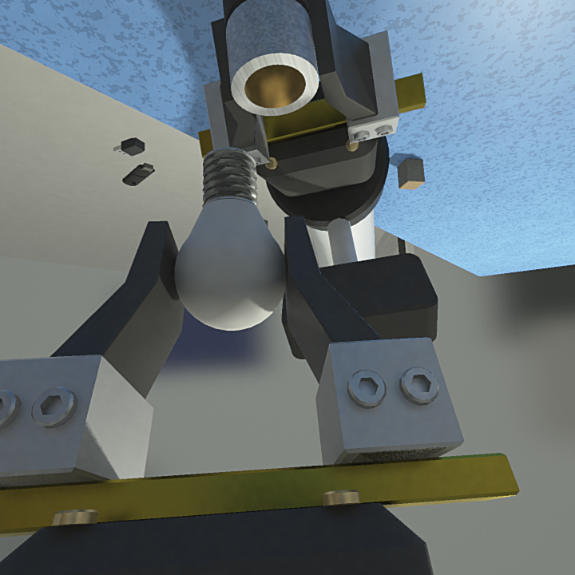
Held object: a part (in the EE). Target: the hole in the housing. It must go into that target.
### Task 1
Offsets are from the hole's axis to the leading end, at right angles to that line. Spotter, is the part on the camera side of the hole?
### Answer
No
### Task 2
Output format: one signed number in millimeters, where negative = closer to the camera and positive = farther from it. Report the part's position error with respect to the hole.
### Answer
6.0
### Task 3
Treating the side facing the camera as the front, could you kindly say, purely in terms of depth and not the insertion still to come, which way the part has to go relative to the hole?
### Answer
Toward the front
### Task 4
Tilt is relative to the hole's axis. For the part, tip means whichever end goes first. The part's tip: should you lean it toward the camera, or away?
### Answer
toward
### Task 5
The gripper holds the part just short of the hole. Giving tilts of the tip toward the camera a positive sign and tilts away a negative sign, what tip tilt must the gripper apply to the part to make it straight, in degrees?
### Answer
+5°
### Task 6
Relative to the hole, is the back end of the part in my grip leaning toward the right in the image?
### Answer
No
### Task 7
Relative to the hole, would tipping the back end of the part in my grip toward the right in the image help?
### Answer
Yes
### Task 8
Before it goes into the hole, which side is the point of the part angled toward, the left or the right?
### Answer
It's angled toward the right.
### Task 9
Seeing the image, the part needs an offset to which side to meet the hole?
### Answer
The right
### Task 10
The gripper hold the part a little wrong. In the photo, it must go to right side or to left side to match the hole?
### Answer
Right side
